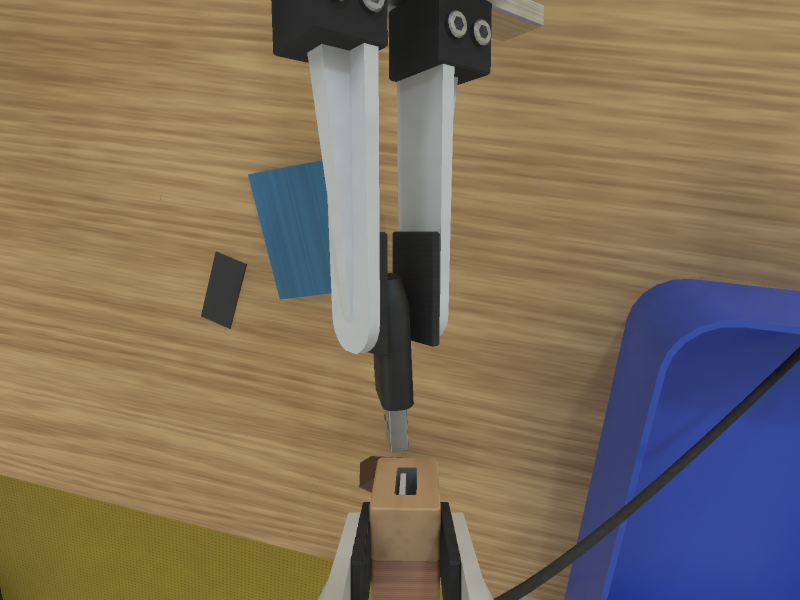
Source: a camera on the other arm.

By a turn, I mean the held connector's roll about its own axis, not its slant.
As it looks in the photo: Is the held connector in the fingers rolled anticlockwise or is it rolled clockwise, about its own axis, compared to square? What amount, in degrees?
Clockwise, 27°
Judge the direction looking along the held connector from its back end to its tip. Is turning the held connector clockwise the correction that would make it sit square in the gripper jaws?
No
